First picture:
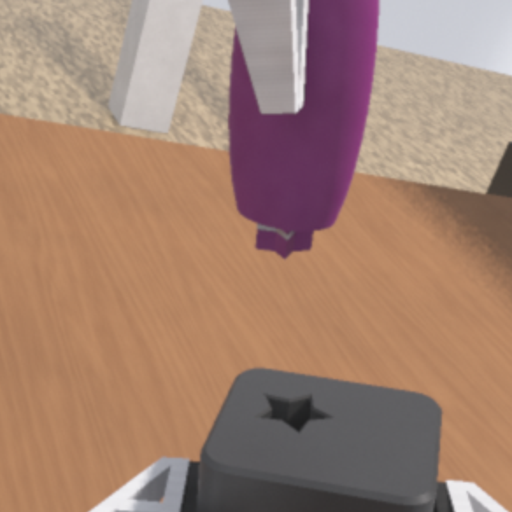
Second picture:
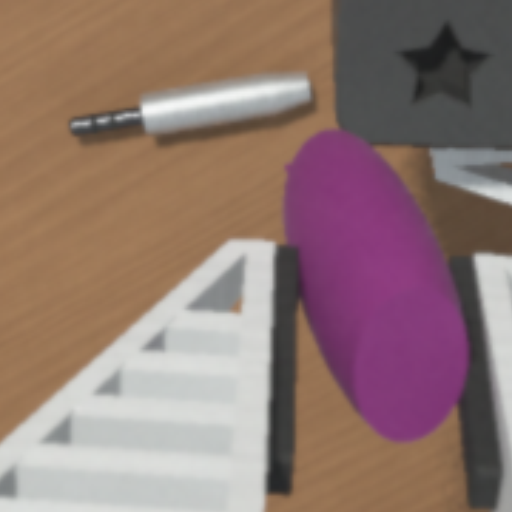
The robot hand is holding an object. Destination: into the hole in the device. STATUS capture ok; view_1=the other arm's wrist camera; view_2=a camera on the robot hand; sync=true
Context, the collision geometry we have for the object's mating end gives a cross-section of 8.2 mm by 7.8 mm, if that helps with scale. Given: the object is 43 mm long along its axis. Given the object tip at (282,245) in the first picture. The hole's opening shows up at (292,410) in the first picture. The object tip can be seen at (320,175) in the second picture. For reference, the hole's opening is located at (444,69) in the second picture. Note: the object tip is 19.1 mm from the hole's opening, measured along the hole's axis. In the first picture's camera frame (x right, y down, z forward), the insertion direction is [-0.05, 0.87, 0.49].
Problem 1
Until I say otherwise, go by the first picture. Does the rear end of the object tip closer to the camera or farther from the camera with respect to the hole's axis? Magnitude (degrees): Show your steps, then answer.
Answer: If it were straight, the object would be seen about 70° from end-on
It's seen about 60° from end-on
Its rear end leans 70 - 60 = 10° closer to the camera, so its tip points farther from the camera
Answer: closer, 10 deg
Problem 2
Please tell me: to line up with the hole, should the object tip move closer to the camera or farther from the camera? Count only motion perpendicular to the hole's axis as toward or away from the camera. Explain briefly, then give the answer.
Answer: The first picture: tip at (282,245), hole at (292,410)
The second picture: tip at (320,175), hole at (444,69)
Let g be the gap along the axis, d the offset away from the first picture's camera, and s the offset to the right in the first picture
s ≈ -3.9 mm
In the first picture it looks 23.8 mm out along the axis: 0.87 g + 0.5 d + 0.01 s = 23.8
In the second picture it looks -15.1 mm across the axis (right is positive): -0.99 d + 0.16 s = -15.1
Solving: g = 19.0 mm, d = 14.6 mm
Answer: closer
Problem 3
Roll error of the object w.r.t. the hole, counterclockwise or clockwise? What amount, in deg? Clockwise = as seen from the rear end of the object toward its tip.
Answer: clockwise, 2 deg
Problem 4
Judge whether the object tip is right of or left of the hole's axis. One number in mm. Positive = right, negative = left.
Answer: -3.9
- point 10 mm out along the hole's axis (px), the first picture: (299,347)
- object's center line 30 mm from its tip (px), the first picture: (305,39)
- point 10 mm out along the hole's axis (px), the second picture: (451,99)
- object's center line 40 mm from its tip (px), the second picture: (403,350)
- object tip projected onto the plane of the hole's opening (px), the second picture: (319,111)
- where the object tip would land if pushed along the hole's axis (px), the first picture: (271,361)
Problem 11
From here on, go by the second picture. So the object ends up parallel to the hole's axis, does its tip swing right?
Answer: yes
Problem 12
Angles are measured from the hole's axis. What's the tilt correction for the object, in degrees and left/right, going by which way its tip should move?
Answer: 10° right
